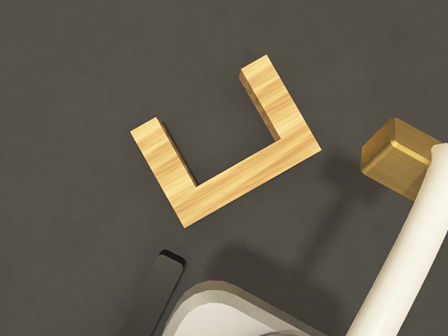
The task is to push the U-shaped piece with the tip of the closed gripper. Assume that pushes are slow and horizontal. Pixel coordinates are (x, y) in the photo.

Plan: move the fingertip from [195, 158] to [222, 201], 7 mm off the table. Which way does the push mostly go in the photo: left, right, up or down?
down

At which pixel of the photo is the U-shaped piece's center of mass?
[231, 152]

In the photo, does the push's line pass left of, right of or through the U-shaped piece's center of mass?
Left of it

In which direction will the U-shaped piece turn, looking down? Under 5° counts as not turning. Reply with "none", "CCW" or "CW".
CCW
